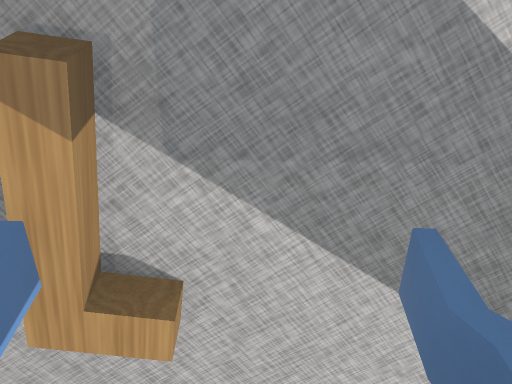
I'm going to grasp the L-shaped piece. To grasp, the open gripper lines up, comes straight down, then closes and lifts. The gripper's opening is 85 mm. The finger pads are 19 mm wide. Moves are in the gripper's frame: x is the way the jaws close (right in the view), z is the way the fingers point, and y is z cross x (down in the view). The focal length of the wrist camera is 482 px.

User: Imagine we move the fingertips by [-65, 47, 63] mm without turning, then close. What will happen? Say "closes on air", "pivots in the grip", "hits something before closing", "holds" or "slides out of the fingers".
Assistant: holds
